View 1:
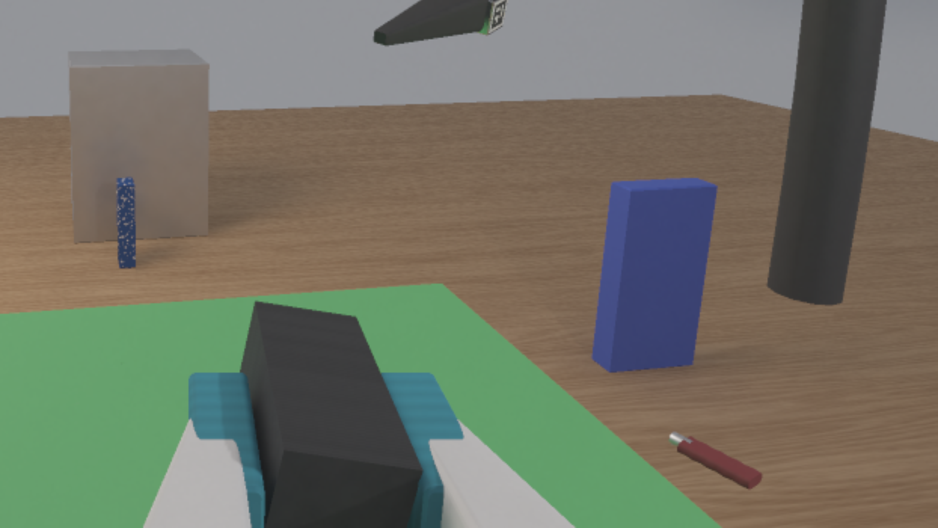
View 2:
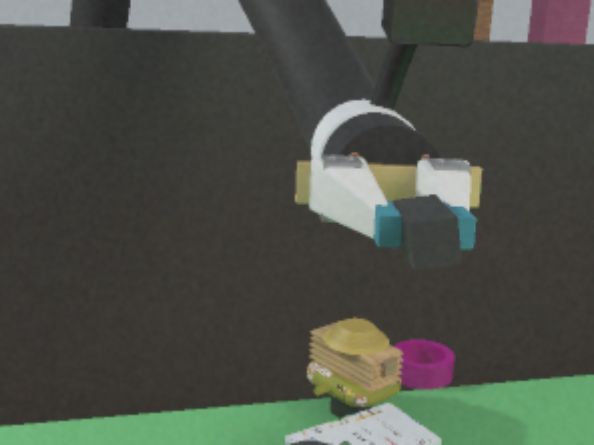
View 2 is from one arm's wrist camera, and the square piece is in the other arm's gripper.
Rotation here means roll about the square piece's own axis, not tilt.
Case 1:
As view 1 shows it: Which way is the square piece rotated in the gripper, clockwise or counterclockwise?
clockwise

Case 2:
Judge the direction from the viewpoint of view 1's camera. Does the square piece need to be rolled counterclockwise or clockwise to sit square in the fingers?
counterclockwise

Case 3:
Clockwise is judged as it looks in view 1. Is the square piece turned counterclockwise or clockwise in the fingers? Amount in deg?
10° clockwise

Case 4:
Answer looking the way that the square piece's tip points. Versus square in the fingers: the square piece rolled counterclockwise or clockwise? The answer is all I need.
clockwise
